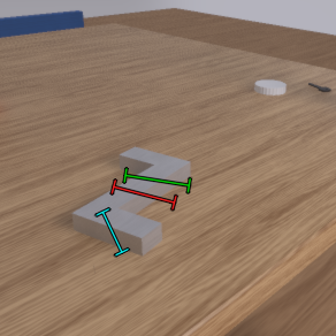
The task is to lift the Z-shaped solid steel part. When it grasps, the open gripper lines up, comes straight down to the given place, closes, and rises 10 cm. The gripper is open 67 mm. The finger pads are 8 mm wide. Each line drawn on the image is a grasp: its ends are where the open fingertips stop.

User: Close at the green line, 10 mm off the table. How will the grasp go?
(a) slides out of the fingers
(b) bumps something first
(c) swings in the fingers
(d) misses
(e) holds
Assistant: c
